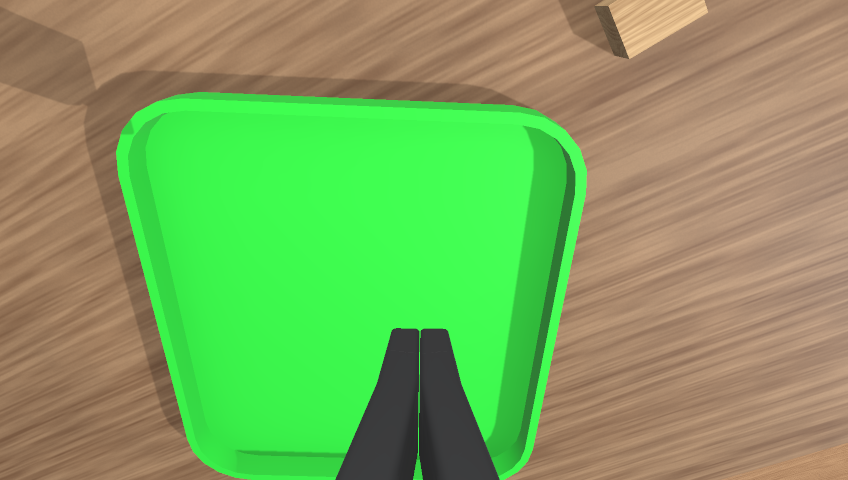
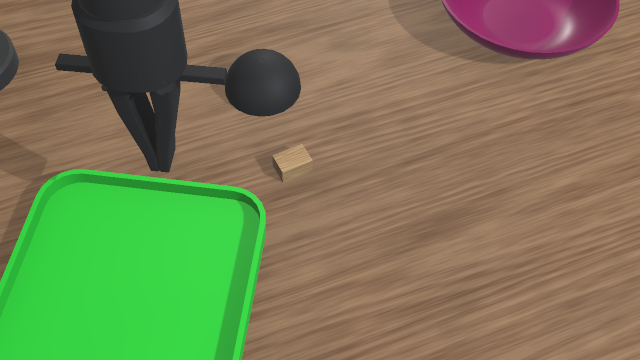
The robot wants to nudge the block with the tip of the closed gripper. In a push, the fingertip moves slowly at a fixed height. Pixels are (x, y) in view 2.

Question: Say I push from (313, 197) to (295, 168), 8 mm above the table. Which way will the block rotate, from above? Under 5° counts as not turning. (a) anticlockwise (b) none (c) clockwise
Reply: b
